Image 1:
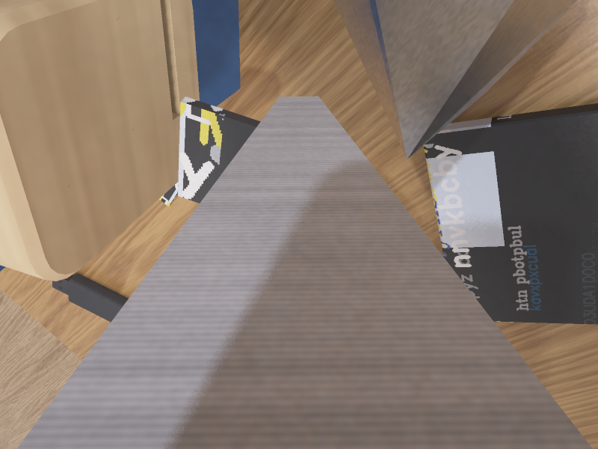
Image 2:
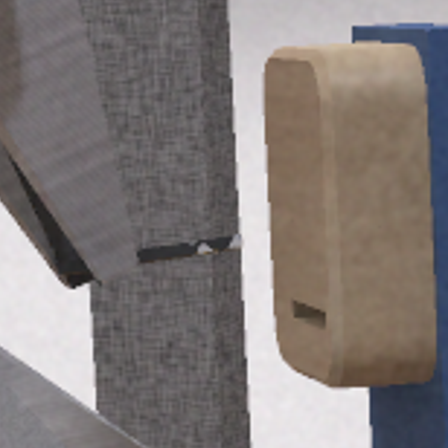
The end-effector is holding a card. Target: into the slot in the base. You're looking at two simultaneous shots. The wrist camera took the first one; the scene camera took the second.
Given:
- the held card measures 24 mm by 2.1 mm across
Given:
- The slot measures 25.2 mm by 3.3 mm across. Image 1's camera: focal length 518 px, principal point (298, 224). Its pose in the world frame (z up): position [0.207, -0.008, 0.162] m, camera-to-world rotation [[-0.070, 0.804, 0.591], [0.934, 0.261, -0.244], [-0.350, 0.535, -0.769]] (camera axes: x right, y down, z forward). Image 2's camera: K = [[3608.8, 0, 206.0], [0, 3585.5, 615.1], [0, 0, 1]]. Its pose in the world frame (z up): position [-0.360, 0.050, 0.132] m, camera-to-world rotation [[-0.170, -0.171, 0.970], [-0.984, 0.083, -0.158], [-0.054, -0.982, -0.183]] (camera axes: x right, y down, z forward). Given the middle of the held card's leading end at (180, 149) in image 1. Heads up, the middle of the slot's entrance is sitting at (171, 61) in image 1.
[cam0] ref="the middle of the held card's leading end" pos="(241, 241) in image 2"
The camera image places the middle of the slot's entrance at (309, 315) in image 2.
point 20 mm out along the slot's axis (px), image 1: (257, 77)
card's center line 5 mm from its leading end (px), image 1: (203, 157)
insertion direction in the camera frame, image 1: [-0.94, -0.24, 0.26]
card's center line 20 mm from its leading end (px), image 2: (127, 259)
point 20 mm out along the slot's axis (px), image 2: (194, 323)
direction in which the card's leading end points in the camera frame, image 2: [0.99, -0.15, -0.01]
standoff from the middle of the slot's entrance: 0.0084 m
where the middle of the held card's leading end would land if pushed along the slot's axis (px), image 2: (288, 238)
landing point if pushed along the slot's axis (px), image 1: (145, 141)
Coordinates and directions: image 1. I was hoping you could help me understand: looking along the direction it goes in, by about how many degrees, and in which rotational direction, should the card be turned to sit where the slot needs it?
6° clockwise
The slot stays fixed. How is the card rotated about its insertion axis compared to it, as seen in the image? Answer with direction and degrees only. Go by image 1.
counterclockwise 6 degrees
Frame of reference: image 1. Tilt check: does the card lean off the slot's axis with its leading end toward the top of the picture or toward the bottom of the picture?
up
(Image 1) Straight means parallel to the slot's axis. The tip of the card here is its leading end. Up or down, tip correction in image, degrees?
Down 7°
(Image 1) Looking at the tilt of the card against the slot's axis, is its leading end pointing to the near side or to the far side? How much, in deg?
10 degrees to the near side
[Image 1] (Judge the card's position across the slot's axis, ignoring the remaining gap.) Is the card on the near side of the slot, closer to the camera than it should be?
Yes
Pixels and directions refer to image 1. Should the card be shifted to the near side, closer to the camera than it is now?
No
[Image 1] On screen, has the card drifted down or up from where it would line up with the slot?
Down
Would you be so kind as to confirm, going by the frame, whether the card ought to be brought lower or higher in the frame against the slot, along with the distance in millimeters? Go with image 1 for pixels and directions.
Higher, 17.2 mm
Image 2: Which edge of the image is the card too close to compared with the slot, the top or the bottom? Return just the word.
top
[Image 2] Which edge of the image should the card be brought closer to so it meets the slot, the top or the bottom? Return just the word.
bottom
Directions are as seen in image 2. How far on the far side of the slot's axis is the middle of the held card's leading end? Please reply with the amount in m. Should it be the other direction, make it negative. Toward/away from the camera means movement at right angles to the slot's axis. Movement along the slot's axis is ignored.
0.0118
